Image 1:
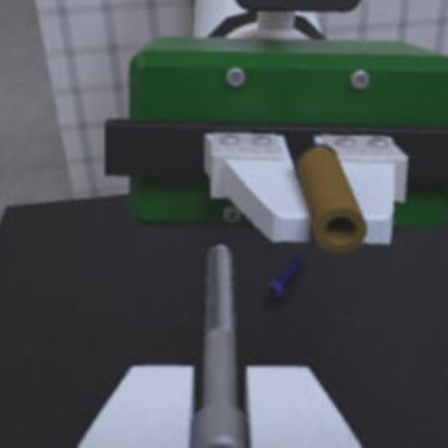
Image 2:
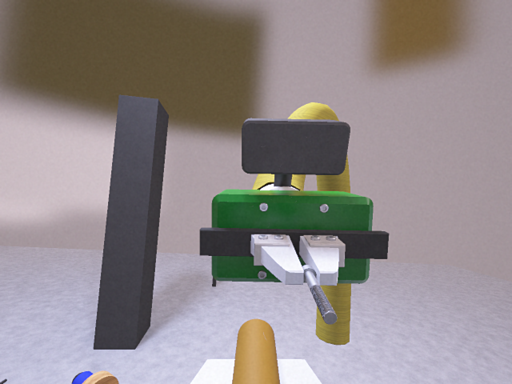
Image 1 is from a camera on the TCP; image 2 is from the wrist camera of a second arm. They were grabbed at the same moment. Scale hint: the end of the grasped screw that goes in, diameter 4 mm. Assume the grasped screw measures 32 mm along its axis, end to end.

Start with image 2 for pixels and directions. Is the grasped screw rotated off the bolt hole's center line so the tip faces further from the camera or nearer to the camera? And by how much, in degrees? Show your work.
Tip at (330, 318)
30 mm back along its center line: (307, 273)
If it were straight, that would be at (307, 277)
The difference has a component of 3.8 px nearer to the camera
At about 2.44 px/mm, that's 3.8 / 2.44 = 1.6 mm
Its tail end leans asin(1.6 / 30) = 3° that way, so its tip points further from the camera
=> 3 degrees further
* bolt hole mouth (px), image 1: (340, 230)
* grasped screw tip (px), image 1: (220, 256)
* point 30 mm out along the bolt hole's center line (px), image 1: (397, 394)
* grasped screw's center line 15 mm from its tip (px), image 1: (220, 329)
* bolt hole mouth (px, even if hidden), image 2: (256, 336)
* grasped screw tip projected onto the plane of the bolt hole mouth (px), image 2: (339, 335)
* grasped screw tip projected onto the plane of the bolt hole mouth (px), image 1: (220, 225)
